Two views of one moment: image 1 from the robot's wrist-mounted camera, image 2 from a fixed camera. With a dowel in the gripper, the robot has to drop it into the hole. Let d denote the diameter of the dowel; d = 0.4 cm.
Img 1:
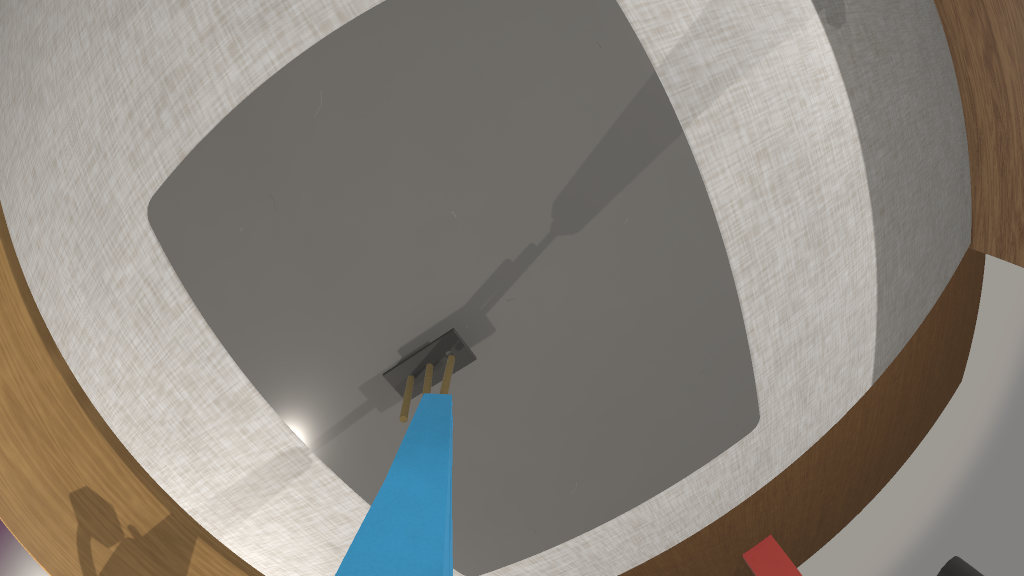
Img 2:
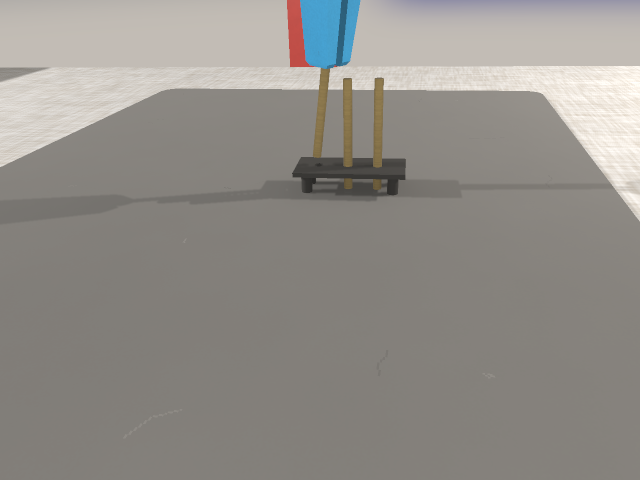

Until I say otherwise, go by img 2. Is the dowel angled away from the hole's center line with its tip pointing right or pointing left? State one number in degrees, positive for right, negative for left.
-7

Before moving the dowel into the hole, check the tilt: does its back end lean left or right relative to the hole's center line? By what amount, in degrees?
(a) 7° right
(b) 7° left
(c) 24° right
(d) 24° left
a

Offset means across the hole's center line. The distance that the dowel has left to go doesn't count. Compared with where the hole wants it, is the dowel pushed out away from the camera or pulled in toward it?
Pushed out

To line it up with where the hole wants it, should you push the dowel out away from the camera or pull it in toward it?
Pull in

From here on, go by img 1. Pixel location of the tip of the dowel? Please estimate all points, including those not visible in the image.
[451, 358]

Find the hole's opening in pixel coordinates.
[449, 354]

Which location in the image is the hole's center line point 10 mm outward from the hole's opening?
[448, 363]

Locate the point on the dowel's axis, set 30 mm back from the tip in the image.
[444, 390]

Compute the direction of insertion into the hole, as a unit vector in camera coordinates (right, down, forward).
[-0.15, -0.31, 0.94]

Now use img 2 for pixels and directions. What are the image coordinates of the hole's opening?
[319, 164]

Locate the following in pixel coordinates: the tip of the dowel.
[316, 156]

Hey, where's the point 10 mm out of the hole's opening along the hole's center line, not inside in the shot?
[318, 143]

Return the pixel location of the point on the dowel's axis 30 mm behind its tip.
[323, 91]

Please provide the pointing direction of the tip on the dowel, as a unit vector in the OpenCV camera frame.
[-0.09, 0.88, 0.47]

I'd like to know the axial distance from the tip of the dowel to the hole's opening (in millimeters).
3.7 mm

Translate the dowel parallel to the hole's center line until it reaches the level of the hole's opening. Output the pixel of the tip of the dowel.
[317, 164]

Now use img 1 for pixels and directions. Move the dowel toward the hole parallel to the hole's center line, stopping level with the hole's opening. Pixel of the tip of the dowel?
[451, 354]
